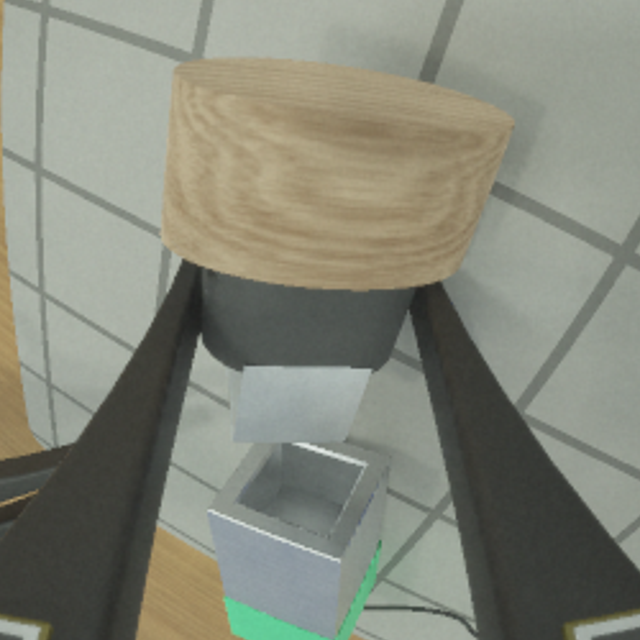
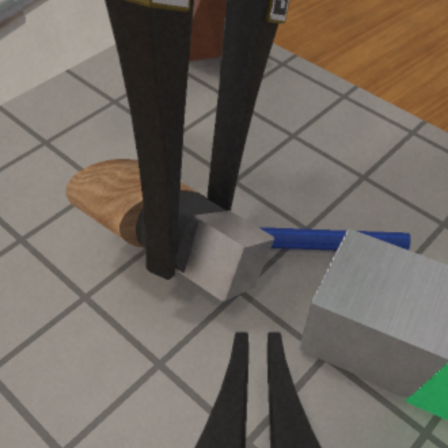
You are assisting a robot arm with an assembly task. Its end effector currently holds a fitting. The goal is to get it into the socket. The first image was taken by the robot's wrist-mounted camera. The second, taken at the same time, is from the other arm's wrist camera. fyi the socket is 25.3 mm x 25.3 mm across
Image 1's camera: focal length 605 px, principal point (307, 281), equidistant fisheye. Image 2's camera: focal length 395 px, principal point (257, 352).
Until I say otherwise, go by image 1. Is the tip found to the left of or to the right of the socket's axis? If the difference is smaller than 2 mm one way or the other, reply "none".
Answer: left
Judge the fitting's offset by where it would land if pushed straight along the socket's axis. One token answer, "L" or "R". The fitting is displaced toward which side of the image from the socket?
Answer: L
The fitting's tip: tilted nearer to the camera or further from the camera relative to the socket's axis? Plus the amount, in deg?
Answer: further, 4.9°
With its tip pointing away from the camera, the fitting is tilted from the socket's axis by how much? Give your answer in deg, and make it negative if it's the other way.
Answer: 4.9
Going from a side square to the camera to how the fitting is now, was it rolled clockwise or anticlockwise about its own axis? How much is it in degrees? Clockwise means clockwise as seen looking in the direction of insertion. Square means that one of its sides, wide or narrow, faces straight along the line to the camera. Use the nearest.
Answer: anticlockwise, 17.1°
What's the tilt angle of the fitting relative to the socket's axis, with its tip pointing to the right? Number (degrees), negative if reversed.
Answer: -10.4
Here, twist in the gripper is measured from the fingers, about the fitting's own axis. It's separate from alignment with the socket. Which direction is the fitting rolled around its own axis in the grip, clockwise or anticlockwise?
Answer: anticlockwise
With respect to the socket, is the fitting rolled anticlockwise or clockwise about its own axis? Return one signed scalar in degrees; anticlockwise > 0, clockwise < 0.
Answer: 33.5
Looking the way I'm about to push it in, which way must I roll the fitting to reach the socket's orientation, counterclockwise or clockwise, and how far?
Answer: Clockwise, 33.5°.
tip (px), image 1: (282, 401)
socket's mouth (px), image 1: (302, 483)
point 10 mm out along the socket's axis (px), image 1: (302, 459)
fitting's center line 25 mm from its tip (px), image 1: (301, 321)
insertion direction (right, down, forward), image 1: [0.00, 0.84, 0.54]
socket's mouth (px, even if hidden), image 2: (322, 292)
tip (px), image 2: (250, 269)
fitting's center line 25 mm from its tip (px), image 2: (203, 240)
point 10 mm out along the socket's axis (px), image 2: (299, 283)
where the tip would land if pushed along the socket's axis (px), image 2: (318, 297)
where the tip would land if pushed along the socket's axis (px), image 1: (285, 483)
